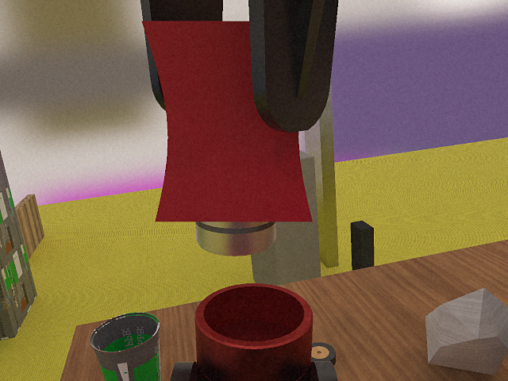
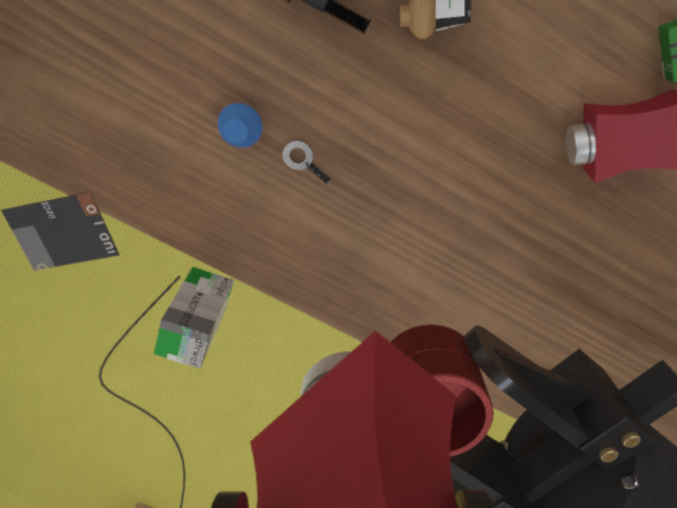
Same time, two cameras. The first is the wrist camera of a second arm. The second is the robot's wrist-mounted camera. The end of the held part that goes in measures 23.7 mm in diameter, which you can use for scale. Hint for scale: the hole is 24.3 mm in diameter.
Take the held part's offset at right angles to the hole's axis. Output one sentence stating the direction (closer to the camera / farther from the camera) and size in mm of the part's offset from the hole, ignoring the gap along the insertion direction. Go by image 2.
The part is 18.0 mm closer to the camera.
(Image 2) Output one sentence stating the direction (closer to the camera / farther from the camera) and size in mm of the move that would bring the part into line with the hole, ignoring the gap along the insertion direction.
Move it 18.0 mm farther from the camera.
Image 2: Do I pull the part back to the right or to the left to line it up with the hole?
right
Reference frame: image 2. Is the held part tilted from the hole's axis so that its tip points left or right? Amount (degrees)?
0°
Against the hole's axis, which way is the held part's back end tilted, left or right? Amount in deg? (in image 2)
0°
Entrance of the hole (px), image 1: (253, 310)
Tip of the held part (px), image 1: (236, 240)
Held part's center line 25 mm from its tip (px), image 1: (235, 158)
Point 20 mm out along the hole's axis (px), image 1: (253, 233)
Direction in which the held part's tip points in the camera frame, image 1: [0.00, 0.96, 0.28]
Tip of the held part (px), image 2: (350, 389)
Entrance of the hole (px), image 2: (439, 418)
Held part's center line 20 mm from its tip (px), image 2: (350, 450)
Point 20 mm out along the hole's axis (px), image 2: (452, 477)
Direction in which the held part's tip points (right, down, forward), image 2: [0.01, -0.43, 0.90]
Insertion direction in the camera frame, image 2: [0.01, -0.43, 0.90]
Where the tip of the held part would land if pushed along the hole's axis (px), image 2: (349, 372)
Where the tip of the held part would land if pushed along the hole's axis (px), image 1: (236, 261)
